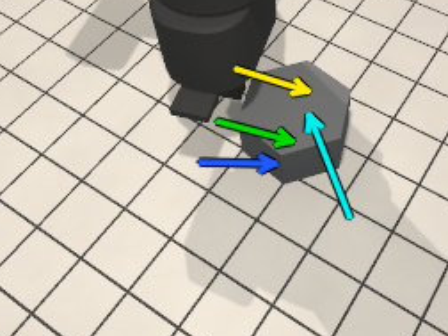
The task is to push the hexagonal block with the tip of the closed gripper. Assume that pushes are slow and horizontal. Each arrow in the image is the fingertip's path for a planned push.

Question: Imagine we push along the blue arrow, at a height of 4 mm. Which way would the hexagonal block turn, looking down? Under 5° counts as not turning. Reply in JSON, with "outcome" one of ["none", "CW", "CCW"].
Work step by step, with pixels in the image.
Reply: The push goes from (200, 162) to (274, 163).
In the image, it goes mostly right.
The center of mass is at (295, 120). Projected to the push's height, it's at (296, 131).
The push's line passes below the center of mass.
Pushing right, below the center of mass, turns it counterclockwise.
Answer: {"outcome": "CCW"}
